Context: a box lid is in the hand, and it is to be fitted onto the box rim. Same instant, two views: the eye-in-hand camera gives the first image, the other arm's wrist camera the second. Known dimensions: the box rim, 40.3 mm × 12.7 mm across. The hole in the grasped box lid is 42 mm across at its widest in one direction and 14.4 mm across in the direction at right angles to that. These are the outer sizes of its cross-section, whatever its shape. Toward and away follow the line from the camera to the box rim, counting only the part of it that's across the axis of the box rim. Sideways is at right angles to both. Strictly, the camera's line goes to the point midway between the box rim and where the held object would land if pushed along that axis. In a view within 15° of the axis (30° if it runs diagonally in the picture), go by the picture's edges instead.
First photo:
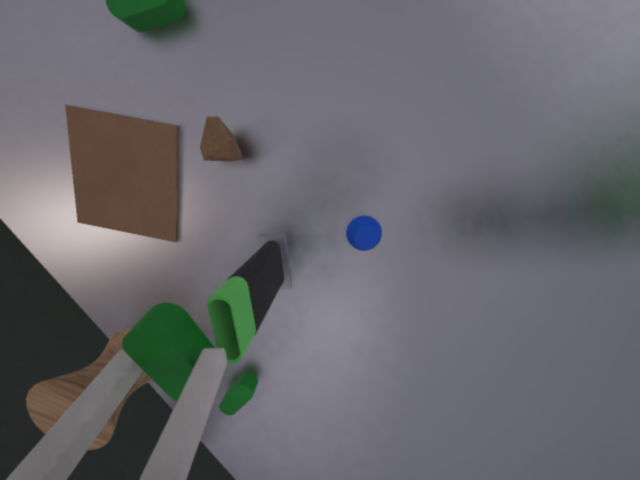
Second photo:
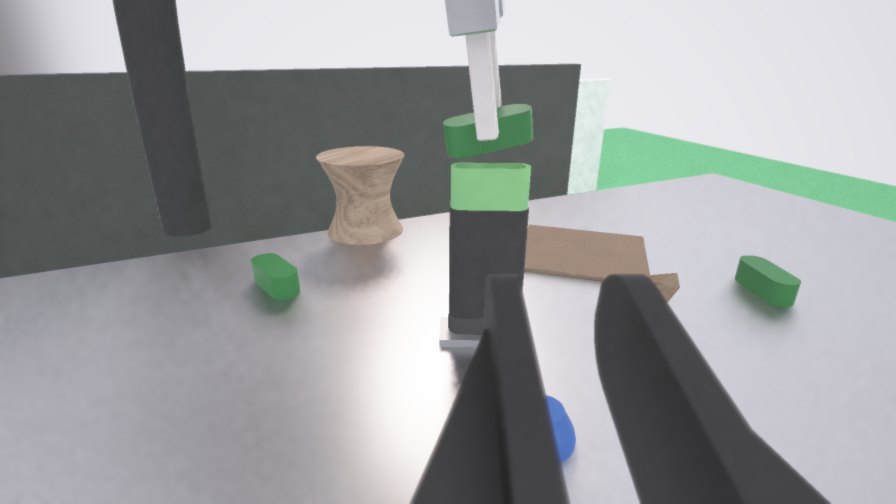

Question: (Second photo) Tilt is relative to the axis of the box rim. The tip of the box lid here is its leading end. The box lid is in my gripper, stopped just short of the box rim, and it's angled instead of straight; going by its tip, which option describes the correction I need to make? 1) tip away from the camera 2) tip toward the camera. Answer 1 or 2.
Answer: 2

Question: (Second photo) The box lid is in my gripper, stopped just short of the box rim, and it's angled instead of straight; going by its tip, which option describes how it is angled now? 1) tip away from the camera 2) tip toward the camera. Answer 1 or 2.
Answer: 1

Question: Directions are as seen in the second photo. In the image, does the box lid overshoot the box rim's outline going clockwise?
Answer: No.

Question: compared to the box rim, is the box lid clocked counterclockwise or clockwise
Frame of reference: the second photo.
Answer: counterclockwise

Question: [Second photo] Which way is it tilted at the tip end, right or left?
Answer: right

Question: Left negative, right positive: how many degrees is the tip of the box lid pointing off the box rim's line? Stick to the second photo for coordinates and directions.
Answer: 7.8°

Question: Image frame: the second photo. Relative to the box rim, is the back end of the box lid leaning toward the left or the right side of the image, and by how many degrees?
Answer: Toward the left side, 7.8 degrees

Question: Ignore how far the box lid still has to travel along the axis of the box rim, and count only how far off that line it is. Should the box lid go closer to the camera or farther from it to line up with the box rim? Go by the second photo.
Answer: Closer

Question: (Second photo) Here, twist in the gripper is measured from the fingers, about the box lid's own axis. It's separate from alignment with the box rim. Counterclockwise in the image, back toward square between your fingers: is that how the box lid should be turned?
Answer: No

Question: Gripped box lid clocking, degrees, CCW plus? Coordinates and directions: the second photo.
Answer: +24.1°

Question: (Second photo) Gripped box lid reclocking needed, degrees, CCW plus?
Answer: -24.1°
